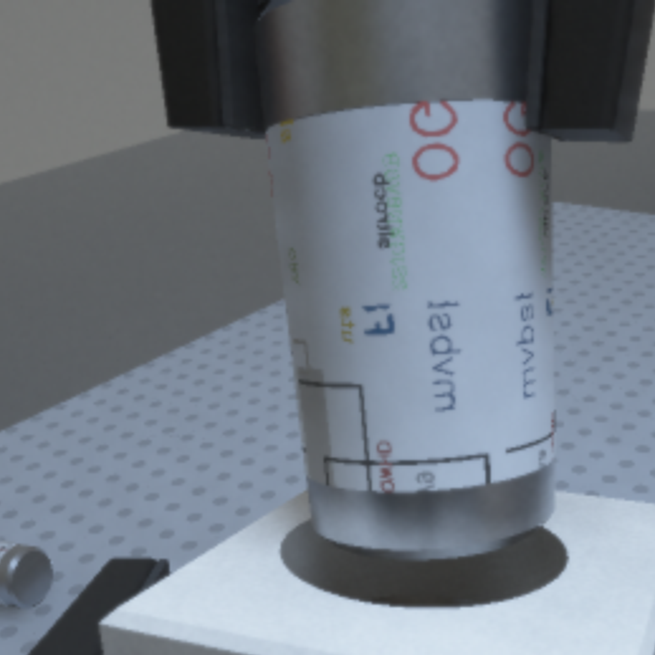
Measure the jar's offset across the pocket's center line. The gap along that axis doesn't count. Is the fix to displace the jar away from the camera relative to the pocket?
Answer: No
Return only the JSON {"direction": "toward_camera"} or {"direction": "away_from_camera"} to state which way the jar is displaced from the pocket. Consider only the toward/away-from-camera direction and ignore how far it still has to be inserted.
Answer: {"direction": "away_from_camera"}
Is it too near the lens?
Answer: No
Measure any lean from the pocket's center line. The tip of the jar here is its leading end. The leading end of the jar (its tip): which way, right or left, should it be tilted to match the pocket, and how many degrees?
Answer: Left, 5°
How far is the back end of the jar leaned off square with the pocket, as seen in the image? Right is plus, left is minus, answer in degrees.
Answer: -5°
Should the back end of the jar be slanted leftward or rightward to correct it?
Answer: It should be slanted rightward.
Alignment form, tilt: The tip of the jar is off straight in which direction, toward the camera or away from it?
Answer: The tip is off straight by 3° toward the camera.
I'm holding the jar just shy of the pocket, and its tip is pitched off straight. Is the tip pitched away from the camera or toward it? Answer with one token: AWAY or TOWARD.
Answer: TOWARD
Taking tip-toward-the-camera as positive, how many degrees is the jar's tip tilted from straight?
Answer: 3 degrees
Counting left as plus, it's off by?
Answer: -1.2 mm
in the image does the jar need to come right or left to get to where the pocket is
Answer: left
